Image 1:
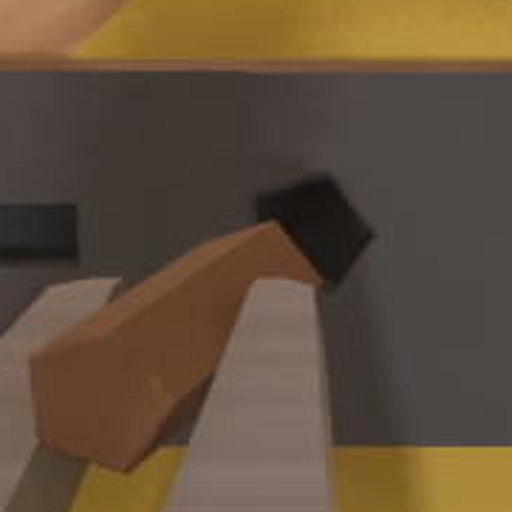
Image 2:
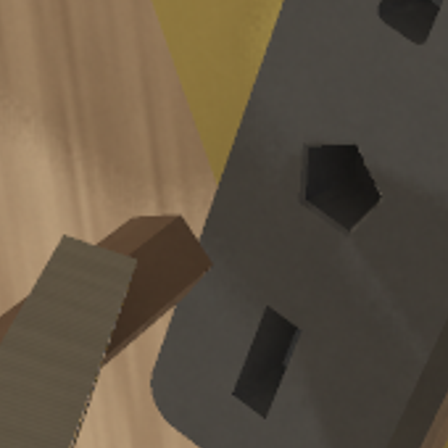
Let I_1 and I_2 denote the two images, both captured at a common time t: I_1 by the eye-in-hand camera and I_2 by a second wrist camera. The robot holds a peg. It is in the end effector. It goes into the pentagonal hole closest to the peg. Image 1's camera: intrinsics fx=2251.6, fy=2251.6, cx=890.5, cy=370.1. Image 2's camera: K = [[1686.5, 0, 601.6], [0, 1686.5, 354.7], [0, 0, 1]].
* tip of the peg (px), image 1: (260, 280)
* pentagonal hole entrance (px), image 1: (308, 236)
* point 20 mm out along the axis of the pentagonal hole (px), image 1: (243, 249)
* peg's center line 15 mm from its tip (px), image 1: (186, 335)
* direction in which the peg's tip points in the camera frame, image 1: [0.04, -0.27, 0.96]
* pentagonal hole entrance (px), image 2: (337, 185)
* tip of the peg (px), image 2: (170, 251)
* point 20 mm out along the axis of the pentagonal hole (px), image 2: (219, 240)
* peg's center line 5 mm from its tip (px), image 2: (140, 275)
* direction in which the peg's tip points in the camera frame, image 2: [0.33, -0.48, 0.81]
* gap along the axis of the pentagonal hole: 30.6 mm
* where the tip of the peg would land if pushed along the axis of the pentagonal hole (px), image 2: (360, 163)
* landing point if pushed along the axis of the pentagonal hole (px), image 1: (356, 254)

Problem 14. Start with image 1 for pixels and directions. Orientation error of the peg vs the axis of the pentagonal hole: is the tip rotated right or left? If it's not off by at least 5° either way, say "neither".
neither

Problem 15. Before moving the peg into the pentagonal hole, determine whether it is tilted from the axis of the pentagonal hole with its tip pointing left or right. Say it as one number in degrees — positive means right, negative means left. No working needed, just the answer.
3

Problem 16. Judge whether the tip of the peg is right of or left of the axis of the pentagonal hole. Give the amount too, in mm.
3.9 mm right

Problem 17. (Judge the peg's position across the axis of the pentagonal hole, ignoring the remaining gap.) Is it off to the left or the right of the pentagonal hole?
right

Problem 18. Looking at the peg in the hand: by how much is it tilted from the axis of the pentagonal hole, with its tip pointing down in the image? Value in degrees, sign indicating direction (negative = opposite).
-9

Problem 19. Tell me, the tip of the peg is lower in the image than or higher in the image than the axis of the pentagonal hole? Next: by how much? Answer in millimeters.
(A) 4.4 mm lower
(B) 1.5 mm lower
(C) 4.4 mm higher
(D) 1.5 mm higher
B

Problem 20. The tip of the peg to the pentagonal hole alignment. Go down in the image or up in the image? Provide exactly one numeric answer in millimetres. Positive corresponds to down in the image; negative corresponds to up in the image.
-1.5

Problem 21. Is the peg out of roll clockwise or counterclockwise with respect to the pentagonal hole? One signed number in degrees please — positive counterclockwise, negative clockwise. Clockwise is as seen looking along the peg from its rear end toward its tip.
0

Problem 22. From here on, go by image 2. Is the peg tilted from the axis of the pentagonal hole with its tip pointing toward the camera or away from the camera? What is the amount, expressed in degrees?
3° away
